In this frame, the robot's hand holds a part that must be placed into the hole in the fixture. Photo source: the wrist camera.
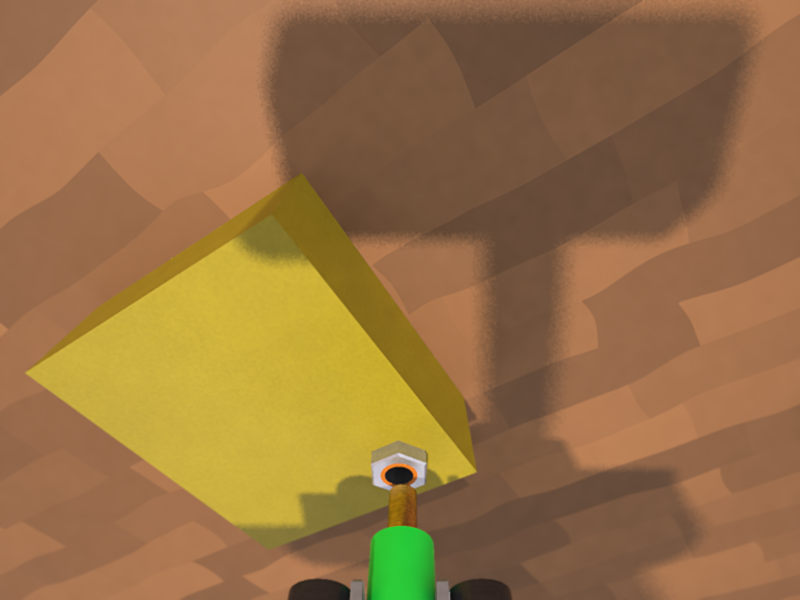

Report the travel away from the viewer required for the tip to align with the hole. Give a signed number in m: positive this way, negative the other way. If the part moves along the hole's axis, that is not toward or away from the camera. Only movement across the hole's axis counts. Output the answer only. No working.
-0.0015
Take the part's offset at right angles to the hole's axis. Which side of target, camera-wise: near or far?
Far.
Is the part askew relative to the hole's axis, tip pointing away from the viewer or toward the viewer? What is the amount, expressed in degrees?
Away, 0.6 deg
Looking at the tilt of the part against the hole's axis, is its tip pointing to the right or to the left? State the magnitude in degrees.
Right, 1.2 deg
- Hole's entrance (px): (399, 475)
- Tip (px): (403, 489)
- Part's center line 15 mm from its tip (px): (401, 568)
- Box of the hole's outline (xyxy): [384, 466, 413, 484]
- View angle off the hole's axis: 53.2 deg
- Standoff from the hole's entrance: 0.0022 m
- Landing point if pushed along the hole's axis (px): (402, 480)
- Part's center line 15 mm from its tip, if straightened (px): (403, 568)
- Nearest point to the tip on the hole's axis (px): (399, 485)
